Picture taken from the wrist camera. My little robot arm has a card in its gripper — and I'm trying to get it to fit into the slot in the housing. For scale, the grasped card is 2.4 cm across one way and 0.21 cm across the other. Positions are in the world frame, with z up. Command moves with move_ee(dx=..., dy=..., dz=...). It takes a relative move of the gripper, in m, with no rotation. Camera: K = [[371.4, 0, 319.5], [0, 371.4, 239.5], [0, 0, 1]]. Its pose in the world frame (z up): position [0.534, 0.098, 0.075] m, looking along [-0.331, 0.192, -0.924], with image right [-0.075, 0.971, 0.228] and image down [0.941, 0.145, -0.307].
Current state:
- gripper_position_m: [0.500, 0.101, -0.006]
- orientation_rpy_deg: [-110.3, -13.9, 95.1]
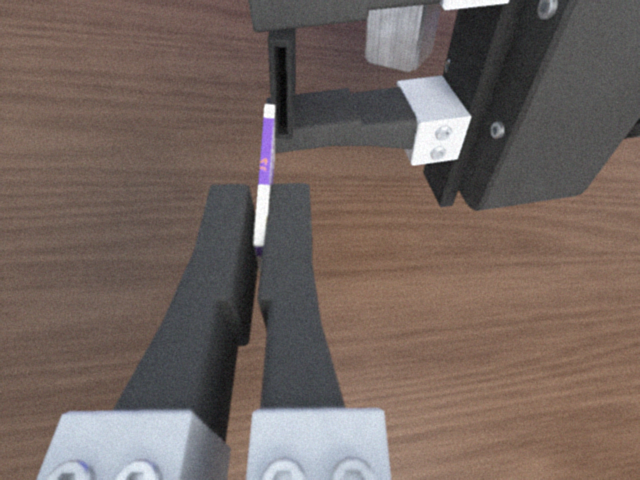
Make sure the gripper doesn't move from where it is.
move_ee(dx=0.000, dy=0.000, dz=0.000)
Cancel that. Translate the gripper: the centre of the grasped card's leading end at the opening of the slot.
move_ee(dx=-0.014, dy=0.001, dz=-0.001)
